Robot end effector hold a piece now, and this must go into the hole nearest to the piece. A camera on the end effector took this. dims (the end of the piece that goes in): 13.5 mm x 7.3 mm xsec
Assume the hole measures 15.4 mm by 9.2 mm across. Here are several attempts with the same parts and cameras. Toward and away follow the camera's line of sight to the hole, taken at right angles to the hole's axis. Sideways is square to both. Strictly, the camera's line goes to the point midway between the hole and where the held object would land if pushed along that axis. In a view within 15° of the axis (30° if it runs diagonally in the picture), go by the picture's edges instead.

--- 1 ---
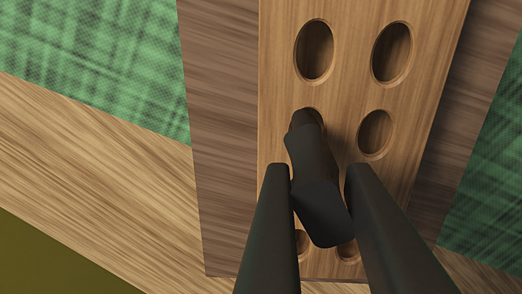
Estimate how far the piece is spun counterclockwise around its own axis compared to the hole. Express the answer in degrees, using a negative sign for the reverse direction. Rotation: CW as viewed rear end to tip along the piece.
26
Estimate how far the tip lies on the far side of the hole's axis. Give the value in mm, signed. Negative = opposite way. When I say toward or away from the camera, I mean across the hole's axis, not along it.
-1.8
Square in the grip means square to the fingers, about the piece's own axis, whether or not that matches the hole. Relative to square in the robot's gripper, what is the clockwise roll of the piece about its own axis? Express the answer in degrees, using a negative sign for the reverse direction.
-25
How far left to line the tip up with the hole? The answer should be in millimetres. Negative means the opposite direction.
0.0
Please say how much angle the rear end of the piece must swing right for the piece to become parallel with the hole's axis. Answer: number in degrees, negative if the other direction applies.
-2
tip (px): x=306, y=128
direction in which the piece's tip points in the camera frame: [0.00, -0.54, 0.84]

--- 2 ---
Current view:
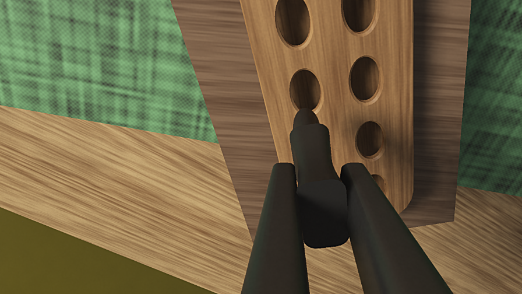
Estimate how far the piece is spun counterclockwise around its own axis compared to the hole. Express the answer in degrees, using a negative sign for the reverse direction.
-2
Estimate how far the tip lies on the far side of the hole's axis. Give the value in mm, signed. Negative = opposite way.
0.7
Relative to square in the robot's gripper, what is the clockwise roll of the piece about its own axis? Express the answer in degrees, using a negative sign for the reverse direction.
-10
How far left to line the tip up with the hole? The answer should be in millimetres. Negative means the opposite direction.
-2.1
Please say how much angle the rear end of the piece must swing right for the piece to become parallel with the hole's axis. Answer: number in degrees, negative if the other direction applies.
0
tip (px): x=306, y=128
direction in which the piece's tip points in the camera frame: [0.00, -0.54, 0.84]

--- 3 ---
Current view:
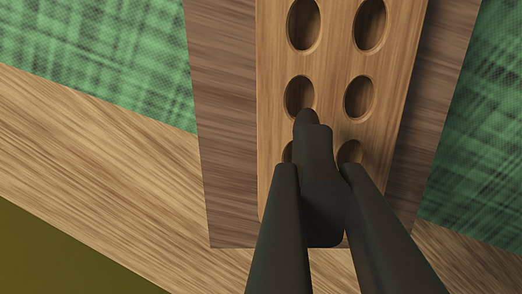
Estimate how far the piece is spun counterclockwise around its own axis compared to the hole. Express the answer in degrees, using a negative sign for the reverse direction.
0
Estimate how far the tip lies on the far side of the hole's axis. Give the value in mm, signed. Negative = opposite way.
0.0
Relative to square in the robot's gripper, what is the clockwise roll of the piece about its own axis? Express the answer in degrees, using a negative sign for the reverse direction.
0
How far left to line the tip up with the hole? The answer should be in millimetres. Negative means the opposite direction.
0.0
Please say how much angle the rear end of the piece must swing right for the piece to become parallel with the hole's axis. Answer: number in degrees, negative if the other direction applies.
0
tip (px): x=305, y=128
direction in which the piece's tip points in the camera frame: [0.00, -0.54, 0.84]

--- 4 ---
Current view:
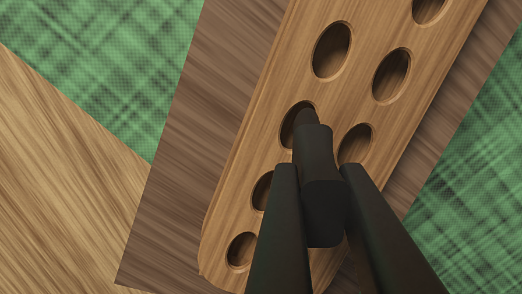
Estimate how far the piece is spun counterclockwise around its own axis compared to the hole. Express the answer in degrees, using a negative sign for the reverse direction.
22
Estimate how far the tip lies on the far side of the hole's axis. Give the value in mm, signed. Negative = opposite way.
-0.7
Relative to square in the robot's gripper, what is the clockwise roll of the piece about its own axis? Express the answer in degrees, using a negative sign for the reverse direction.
0
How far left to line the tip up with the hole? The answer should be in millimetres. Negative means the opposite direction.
1.7
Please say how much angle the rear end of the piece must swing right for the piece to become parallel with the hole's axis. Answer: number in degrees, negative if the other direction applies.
9
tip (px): x=305, y=128
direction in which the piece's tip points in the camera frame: [0.00, -0.54, 0.84]
